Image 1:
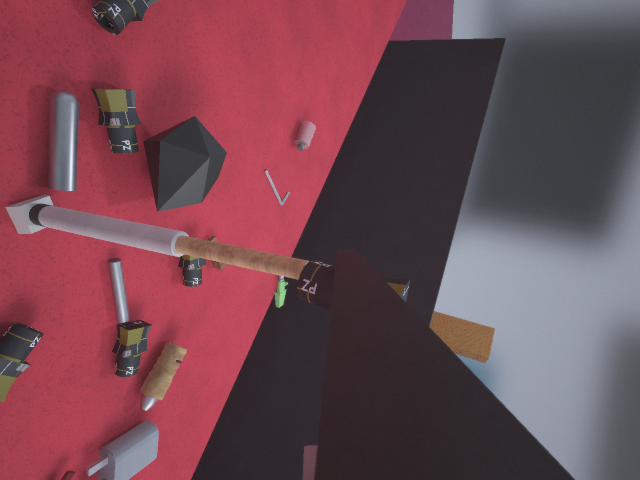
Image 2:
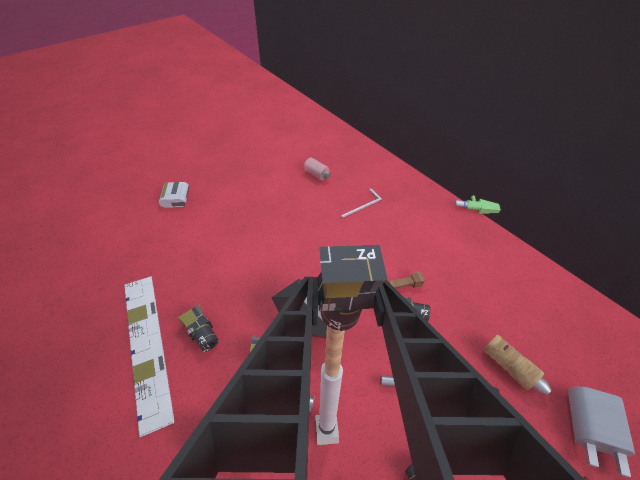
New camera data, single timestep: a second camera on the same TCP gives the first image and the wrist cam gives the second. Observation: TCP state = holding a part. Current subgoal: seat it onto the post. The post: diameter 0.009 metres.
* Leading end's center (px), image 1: (307, 279)
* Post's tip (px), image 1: (306, 270)
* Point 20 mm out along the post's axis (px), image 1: (350, 280)
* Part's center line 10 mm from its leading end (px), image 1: (328, 287)
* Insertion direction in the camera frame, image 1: [-0.93, -0.17, 0.33]
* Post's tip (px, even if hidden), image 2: (337, 305)
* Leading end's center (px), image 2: (339, 312)
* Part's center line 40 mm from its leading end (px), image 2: (352, 263)
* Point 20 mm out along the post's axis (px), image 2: (340, 278)
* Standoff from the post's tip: 3.1 mm
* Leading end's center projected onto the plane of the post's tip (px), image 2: (339, 316)
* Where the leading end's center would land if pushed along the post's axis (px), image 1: (300, 278)
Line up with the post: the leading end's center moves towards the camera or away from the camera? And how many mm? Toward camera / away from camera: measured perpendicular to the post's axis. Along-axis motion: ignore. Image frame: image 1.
Away, 4.5 mm
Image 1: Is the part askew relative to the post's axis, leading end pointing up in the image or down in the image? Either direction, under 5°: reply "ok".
Up
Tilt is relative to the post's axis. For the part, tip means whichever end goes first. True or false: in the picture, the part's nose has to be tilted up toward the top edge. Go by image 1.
False
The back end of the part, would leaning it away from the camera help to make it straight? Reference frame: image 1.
Yes
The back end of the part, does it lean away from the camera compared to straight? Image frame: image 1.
No
